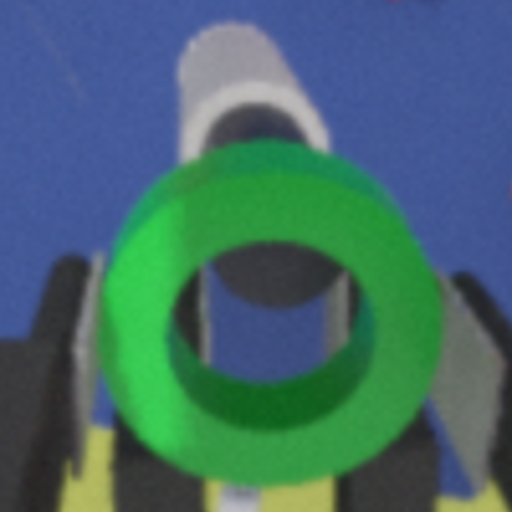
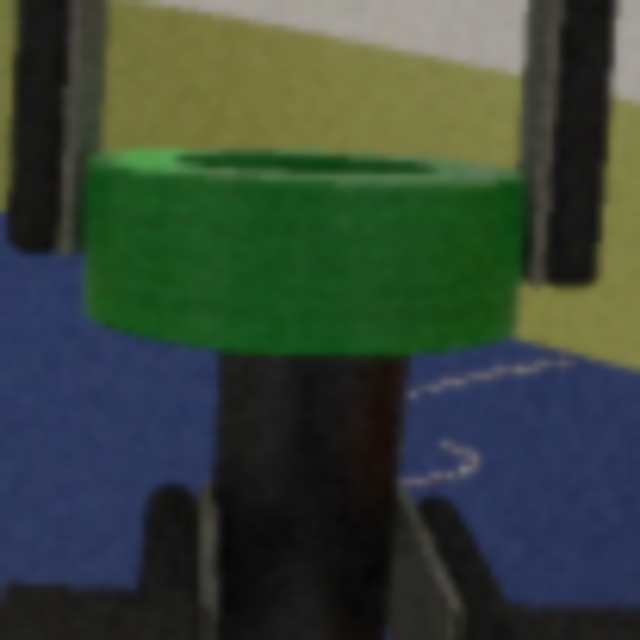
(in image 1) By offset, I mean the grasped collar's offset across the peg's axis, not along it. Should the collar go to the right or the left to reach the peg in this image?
The right
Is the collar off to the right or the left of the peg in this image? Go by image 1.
The left
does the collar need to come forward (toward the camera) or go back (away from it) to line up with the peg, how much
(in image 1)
forward, 6.7 mm
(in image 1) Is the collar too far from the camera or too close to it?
Too far from the camera, by 6.7 mm.
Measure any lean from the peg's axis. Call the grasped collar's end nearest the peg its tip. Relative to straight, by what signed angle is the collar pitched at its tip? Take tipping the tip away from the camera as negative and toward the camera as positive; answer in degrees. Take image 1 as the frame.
+2°
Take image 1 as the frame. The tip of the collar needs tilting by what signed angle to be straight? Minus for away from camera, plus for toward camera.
-2°
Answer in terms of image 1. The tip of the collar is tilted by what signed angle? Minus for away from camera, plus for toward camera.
+2°
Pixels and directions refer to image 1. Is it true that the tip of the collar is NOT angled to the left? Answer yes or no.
yes
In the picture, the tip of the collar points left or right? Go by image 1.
right
